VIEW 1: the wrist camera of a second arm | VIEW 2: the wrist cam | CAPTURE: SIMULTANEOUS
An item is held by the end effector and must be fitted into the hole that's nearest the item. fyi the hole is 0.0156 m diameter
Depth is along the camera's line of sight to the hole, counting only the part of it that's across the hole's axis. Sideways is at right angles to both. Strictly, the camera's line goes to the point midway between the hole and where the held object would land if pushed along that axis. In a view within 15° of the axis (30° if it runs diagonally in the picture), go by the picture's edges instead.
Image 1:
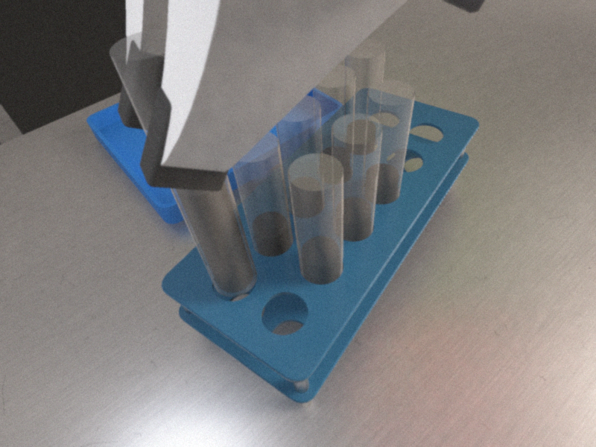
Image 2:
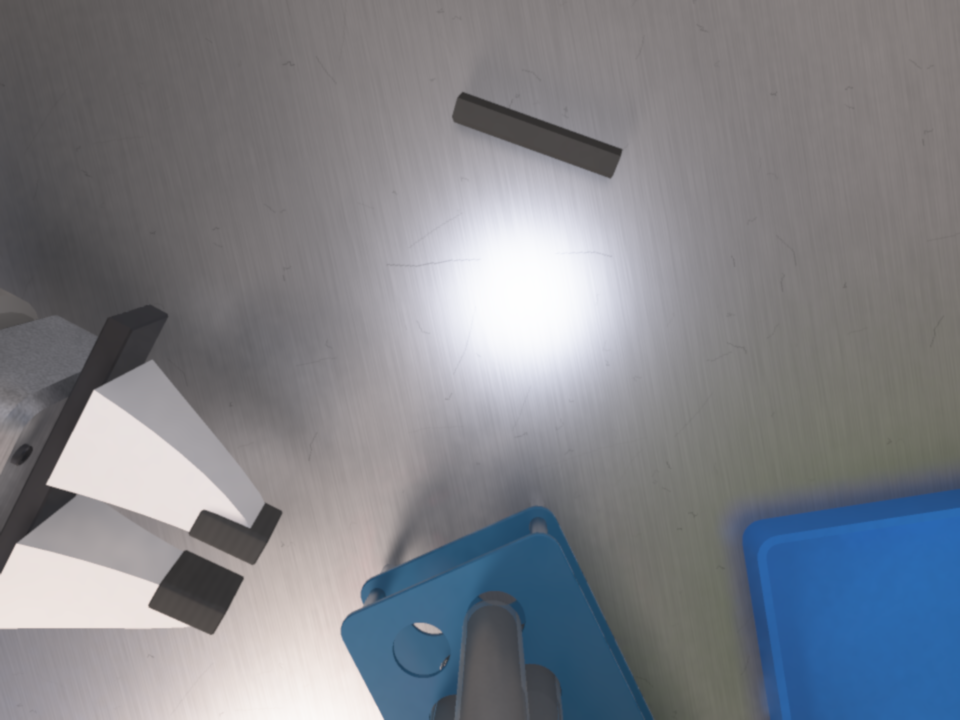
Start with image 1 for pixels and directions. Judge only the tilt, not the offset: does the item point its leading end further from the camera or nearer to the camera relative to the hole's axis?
Nearer
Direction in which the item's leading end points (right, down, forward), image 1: [0.11, 0.68, 0.72]
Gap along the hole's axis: 1.9 mm
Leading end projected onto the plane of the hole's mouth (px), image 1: (237, 282)
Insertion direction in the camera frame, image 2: [0.07, -0.10, 0.99]
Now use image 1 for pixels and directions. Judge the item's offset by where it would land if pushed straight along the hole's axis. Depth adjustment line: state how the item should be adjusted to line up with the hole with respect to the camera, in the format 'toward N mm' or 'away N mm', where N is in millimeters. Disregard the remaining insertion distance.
away 0.8 mm
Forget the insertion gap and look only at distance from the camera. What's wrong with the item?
Too close to the camera.
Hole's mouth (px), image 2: (495, 619)
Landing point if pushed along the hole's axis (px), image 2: (492, 621)
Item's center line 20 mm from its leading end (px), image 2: (492, 672)
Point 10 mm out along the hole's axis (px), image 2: (493, 640)
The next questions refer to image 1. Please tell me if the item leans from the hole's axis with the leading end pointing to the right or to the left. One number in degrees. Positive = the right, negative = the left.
0
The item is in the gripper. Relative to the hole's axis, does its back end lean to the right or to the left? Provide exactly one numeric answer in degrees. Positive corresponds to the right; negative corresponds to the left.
0
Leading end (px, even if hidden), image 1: (236, 279)
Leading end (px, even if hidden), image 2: (491, 625)
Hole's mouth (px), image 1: (234, 281)
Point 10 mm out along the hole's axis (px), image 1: (228, 265)
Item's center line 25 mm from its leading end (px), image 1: (218, 231)
